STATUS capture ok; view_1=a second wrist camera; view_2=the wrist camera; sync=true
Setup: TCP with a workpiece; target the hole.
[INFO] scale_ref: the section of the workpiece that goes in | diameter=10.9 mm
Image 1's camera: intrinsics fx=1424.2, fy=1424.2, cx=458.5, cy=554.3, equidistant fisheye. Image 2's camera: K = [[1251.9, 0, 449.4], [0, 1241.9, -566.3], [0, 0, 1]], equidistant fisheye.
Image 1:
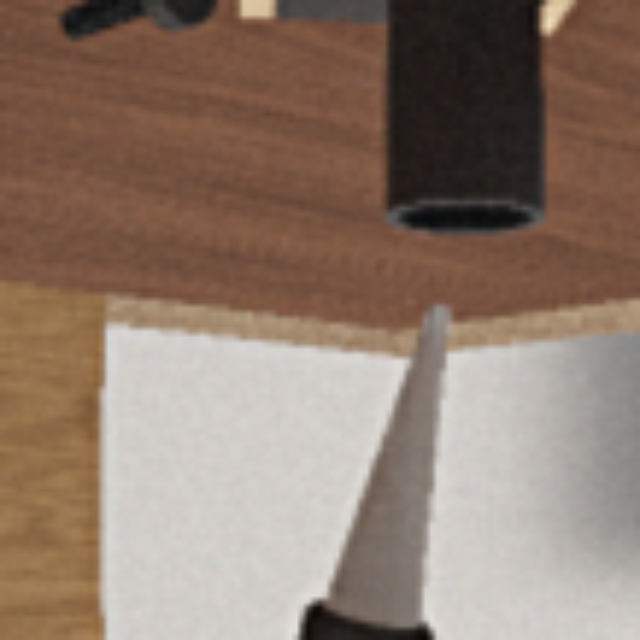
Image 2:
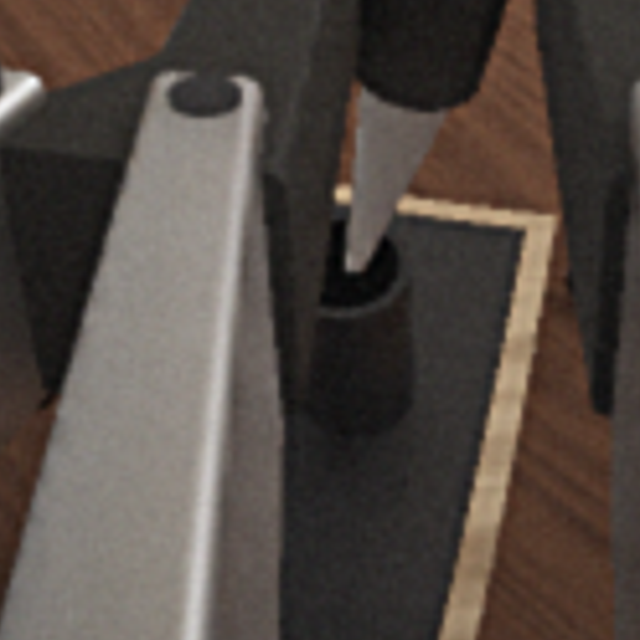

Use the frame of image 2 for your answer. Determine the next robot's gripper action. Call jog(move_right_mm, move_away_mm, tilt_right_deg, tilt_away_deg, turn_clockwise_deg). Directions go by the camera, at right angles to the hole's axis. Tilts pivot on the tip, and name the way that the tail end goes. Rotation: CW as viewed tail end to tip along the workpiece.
jog(-1.6, 8.3, -14, -5, 0)
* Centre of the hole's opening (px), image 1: (465, 218)
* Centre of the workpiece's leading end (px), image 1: (440, 305)
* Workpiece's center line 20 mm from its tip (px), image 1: (399, 488)
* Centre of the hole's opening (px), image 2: (341, 264)
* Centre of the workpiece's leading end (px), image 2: (354, 266)
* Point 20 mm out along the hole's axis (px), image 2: (332, 177)
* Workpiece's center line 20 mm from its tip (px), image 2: (387, 160)
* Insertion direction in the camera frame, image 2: [0.00, 0.95, 0.30]
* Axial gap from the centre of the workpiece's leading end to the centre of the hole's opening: 11.3 mm
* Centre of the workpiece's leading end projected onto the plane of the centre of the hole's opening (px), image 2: (359, 312)
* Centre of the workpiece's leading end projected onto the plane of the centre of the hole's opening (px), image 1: (440, 202)
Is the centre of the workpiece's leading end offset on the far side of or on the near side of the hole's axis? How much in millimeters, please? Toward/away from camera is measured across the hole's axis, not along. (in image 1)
8.0 mm to the near side
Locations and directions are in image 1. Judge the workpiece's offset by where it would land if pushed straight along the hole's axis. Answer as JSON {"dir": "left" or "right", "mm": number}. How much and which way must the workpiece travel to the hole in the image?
{"dir": "right", "mm": 2.8}
